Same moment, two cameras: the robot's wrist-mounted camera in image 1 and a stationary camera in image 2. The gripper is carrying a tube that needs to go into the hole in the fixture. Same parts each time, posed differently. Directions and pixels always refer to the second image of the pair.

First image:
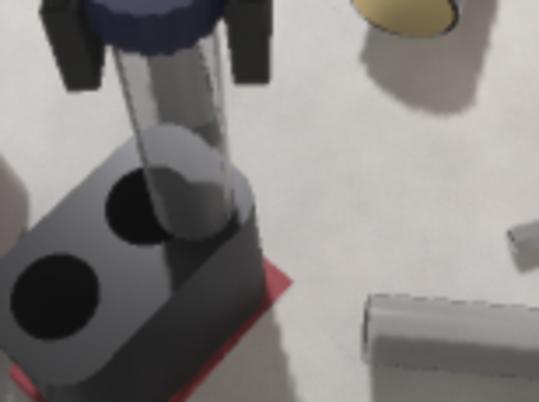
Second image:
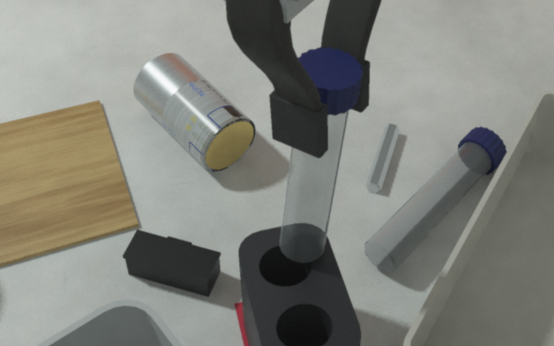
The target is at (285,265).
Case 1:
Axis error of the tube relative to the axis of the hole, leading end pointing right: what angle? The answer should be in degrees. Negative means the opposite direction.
-6

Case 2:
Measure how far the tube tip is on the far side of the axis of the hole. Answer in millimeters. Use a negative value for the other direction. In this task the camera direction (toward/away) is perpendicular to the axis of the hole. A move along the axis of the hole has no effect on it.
8.5

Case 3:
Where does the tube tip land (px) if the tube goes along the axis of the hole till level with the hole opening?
(301,248)

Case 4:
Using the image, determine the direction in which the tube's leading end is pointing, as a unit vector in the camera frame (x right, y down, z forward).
[-0.15, 0.75, 0.65]

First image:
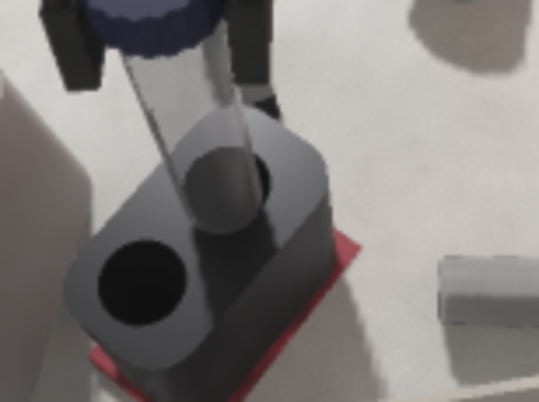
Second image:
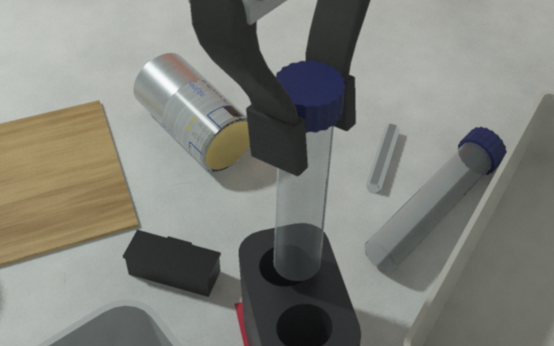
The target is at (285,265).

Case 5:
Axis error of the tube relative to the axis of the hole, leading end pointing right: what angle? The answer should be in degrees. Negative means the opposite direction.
-3

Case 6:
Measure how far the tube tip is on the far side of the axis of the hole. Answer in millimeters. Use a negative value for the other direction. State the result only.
-3.6

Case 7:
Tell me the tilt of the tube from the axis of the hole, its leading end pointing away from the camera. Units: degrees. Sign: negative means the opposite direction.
1

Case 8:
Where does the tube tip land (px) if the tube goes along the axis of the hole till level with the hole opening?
(297,272)

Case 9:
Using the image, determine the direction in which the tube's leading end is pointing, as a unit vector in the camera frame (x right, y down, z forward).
[-0.10, 0.74, 0.66]

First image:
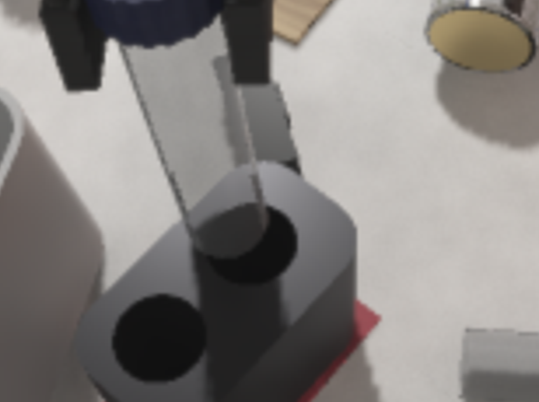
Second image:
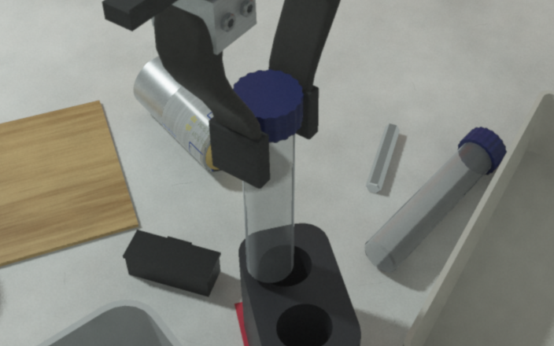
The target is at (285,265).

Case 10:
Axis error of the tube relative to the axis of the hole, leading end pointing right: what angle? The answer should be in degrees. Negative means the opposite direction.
-1

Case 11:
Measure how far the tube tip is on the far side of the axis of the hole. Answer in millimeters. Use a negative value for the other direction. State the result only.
-2.0

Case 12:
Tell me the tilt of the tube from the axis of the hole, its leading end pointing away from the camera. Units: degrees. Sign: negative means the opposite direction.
3

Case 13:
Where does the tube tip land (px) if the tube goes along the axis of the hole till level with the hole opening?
(270,270)

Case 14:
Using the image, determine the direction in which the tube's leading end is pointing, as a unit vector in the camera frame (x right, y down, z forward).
[-0.07, 0.71, 0.70]

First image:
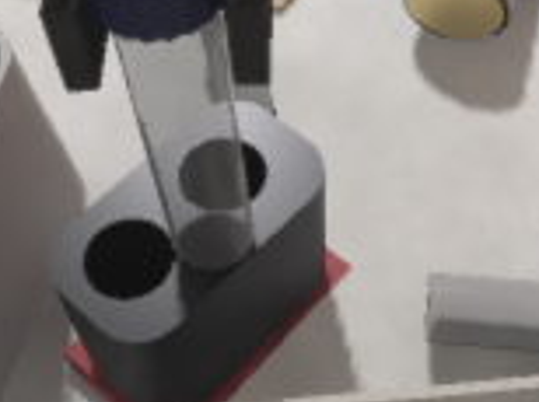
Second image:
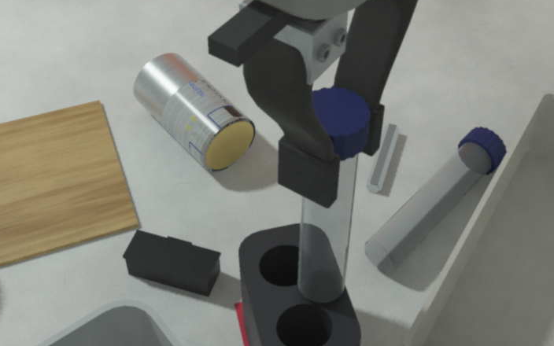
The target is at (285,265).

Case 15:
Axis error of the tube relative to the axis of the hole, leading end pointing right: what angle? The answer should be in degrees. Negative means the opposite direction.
-2

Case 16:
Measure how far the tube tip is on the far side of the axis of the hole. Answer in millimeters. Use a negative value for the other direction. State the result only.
-10.7

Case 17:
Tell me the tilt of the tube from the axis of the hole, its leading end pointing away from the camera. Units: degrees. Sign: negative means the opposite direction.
2

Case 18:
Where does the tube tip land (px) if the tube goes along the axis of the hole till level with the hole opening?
(321,286)

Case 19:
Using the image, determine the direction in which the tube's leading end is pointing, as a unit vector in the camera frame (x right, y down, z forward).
[-0.08, 0.73, 0.68]
